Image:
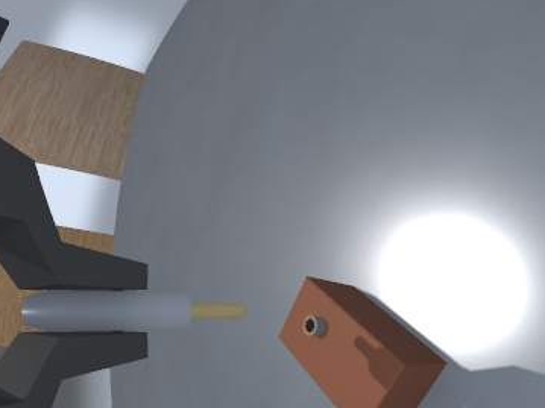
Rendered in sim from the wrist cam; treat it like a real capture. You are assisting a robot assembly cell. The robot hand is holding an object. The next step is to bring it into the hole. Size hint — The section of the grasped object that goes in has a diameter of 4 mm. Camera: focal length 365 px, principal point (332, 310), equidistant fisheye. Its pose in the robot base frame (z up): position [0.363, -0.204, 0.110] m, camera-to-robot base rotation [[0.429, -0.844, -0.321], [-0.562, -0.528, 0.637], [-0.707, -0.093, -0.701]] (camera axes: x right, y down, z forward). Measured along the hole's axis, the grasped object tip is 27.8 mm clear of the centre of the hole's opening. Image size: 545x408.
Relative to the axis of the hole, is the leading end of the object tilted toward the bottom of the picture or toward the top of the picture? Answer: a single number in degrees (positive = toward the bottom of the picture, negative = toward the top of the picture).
-5

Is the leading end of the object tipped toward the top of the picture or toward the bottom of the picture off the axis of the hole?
up

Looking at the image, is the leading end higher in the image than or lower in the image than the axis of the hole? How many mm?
higher, 2.4 mm

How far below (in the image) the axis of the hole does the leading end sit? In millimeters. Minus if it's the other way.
-2.4

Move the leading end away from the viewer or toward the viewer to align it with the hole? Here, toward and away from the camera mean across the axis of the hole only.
away

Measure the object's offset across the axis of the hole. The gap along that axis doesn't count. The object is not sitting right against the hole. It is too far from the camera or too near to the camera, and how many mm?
Too near to the camera, by 3.2 mm.

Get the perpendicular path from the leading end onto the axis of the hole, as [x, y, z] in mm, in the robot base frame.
[-3.7, 1.6, 0.0]

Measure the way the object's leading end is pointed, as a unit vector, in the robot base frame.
[0.08, 0.05, -1.00]

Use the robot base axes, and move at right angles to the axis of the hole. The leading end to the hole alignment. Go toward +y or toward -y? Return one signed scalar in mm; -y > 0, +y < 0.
-1.6

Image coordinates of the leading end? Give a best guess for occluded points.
(243, 310)

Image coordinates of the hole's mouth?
(309, 325)

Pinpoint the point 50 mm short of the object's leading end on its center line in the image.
(58, 310)

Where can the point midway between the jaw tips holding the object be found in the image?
(118, 310)

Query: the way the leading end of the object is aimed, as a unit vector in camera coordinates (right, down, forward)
[0.71, 0.00, 0.70]

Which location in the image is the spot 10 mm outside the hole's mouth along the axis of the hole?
(286, 323)

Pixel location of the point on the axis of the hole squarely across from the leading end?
(237, 318)

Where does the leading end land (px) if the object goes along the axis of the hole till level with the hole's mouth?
(317, 318)
